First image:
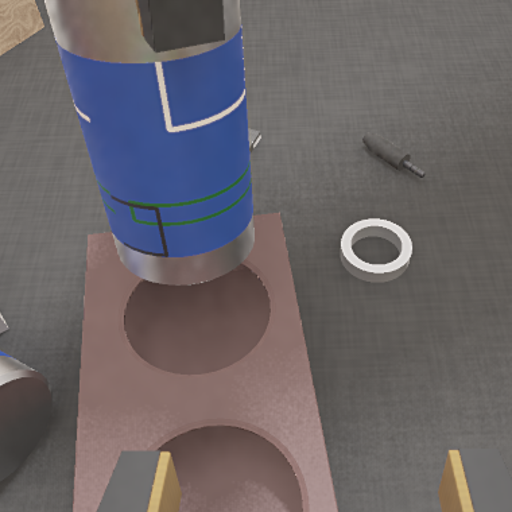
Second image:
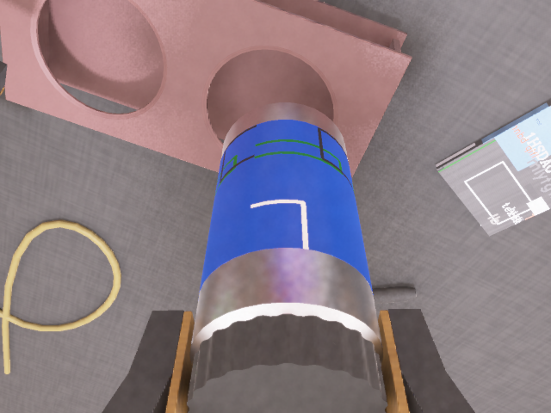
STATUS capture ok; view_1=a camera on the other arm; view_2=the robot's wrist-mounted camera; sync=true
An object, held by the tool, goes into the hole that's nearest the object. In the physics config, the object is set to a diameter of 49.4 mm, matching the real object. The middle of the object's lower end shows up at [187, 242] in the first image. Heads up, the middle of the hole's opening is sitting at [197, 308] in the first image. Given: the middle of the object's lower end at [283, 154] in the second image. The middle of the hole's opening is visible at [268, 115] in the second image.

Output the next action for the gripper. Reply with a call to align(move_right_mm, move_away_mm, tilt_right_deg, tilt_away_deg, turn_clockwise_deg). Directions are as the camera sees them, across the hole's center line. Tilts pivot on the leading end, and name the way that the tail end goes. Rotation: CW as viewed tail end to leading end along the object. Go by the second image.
align(-11.5, -1.1, -10, -2, 0)
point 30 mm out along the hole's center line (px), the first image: [184, 259]
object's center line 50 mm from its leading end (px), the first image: [165, 112]
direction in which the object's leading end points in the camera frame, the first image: [0.00, 0.68, 0.73]
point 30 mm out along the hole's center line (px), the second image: [255, 148]
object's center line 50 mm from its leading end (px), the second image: [284, 244]
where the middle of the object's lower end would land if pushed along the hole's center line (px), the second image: [292, 125]
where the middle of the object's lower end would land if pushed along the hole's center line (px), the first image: [197, 285]

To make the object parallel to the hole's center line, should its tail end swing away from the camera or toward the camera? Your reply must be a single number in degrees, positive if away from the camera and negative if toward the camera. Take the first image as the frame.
-9

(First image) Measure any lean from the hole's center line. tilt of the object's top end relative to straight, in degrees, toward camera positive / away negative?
-9°
